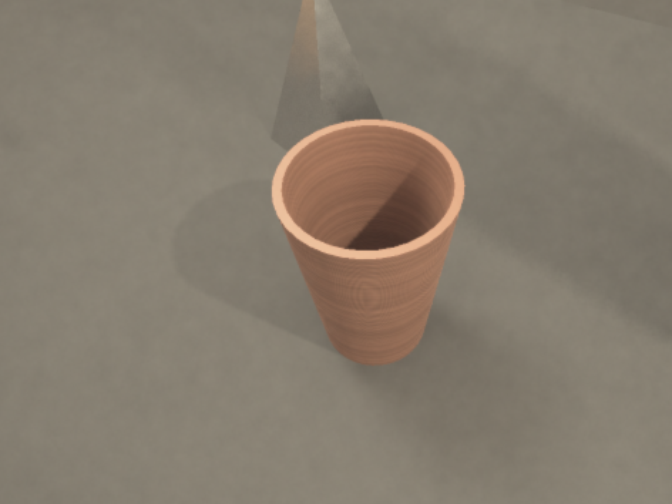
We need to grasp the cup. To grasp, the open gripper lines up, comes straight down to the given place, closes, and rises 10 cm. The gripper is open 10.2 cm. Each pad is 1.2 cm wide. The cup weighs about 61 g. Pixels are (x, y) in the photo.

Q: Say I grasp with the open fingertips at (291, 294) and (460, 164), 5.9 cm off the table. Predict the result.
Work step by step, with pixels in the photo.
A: Way in: clear.
The fingers overlap it by 3.9 cm from their tips.
Width at the pads: 7.0 cm
Once gripped, the pads press on it head-on.
Weight: about 61 g
Center of mass: (372, 264), 0.6 cm horizontally from the middle of where it's gripped
The pads can hold that.
Answer: It's held firmly, and lifts cleanly.
